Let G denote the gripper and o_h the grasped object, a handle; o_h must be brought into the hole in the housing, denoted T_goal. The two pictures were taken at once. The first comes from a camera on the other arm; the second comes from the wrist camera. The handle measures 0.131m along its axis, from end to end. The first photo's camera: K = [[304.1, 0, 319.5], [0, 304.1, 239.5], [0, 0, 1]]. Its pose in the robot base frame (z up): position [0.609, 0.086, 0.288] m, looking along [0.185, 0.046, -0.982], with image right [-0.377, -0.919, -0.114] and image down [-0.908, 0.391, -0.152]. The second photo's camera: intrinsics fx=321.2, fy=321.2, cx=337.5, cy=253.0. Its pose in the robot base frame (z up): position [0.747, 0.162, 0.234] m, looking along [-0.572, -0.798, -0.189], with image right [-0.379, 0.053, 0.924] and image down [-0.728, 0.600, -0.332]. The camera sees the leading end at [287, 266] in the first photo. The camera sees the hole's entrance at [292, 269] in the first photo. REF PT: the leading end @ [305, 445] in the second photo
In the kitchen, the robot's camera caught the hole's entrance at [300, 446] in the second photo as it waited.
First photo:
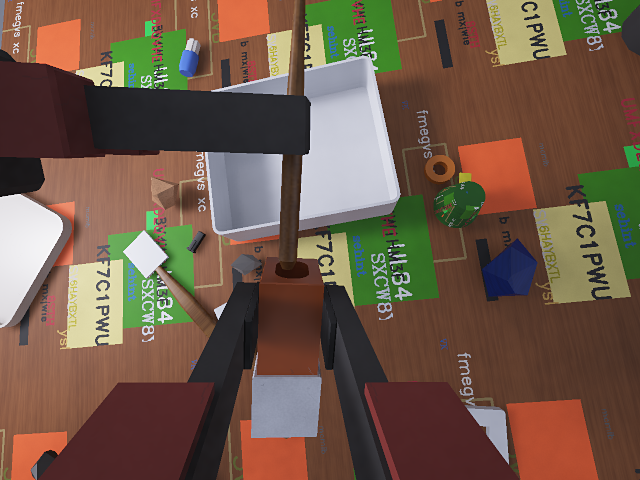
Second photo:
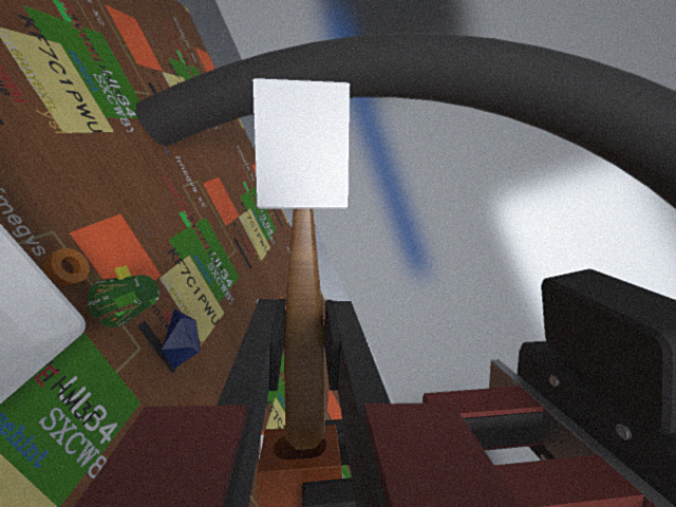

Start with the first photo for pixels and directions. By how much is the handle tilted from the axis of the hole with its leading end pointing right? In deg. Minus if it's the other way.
0
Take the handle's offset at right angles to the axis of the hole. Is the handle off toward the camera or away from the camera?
toward the camera
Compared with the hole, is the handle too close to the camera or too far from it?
Too close
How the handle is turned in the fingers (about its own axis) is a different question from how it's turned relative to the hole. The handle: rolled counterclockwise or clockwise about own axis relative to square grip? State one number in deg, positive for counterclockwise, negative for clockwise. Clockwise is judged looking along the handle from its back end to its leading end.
0
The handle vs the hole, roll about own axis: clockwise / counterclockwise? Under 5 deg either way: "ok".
ok
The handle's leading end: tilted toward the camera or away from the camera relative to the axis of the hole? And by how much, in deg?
0 deg
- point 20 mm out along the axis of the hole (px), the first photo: [294, 218]
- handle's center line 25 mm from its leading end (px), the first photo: [290, 200]
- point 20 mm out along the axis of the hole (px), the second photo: [299, 399]
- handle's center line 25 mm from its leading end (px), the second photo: [304, 386]
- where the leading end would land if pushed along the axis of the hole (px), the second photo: [305, 449]
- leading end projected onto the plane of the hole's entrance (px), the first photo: [287, 270]
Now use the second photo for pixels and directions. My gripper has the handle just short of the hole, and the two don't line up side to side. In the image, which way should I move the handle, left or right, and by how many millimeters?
Left, 1.9 mm
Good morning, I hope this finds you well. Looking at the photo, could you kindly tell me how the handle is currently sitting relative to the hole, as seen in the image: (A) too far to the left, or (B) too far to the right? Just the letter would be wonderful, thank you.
B
